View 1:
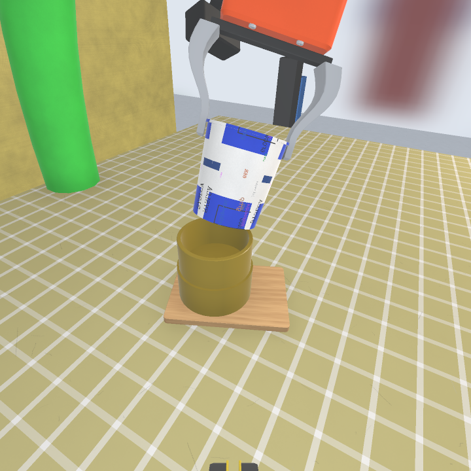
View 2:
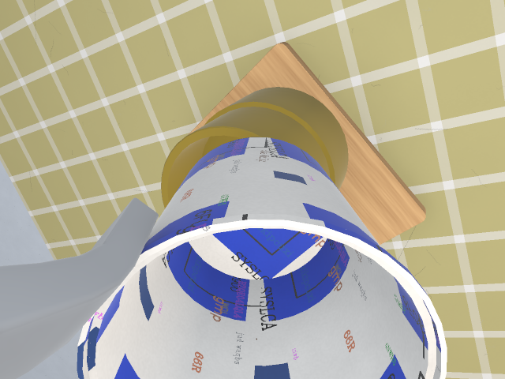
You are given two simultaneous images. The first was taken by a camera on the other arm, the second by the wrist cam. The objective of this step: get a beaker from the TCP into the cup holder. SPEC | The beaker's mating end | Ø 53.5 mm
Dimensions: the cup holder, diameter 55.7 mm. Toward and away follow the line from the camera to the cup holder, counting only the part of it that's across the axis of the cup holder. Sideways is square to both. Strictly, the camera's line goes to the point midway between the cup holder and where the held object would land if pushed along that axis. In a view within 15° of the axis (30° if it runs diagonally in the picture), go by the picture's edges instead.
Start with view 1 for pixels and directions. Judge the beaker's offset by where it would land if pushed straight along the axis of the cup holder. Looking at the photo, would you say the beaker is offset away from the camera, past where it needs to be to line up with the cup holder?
Yes

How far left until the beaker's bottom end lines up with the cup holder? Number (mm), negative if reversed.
7.5

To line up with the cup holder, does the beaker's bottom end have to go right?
no

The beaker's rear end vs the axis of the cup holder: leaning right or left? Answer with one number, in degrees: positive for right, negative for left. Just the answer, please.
14.2

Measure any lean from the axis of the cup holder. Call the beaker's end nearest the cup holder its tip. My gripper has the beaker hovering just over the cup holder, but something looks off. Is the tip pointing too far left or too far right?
Too far left.

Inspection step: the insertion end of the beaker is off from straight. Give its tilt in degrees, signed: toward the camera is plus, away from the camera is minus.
16.9°

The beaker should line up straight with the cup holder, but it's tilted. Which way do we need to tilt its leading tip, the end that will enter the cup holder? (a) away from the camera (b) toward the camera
a

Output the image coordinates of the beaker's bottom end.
[224, 217]

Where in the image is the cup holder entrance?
[215, 236]

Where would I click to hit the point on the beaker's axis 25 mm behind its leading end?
[232, 188]

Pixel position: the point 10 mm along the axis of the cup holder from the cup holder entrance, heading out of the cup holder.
[215, 225]

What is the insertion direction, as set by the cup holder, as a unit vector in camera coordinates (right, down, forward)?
[-0.03, 0.82, 0.57]

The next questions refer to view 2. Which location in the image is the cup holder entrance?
[231, 207]

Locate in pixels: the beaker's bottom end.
[257, 213]

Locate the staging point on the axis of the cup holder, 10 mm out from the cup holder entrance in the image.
[220, 219]

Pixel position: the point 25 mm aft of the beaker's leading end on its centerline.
[258, 252]

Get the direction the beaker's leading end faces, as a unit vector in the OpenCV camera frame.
[0.00, -0.38, 0.93]

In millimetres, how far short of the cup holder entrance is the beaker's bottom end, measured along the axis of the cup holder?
10.1 mm

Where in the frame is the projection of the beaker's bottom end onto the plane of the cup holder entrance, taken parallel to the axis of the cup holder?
[267, 201]

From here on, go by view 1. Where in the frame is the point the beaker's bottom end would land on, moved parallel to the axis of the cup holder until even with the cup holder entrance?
[224, 227]
